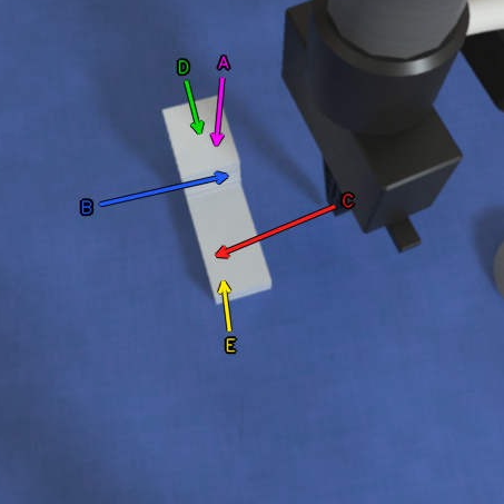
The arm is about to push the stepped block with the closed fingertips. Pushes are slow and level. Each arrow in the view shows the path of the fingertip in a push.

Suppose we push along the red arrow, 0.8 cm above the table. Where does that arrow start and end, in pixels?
From [333, 206] to [217, 255]

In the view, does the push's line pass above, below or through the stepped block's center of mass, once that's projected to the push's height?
Below it

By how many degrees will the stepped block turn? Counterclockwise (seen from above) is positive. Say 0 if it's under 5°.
-27
